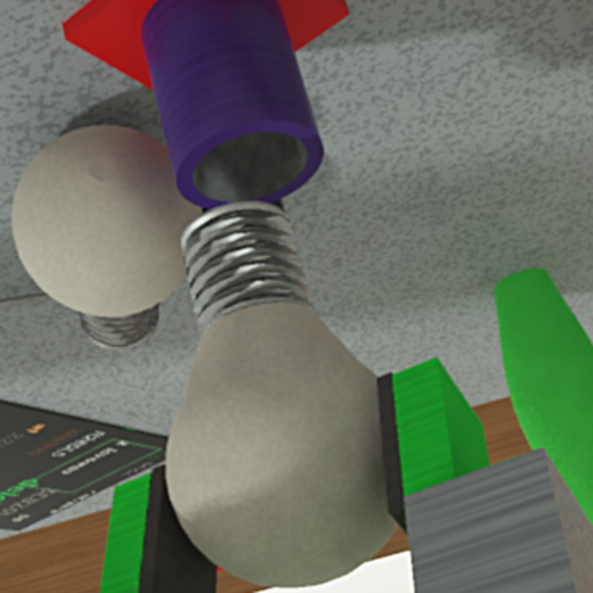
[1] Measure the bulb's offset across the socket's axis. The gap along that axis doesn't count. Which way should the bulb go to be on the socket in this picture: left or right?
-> right
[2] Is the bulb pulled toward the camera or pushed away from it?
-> pushed
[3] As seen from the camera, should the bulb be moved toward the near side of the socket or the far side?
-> near
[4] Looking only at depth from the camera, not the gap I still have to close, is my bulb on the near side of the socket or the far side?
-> It's on the far side.
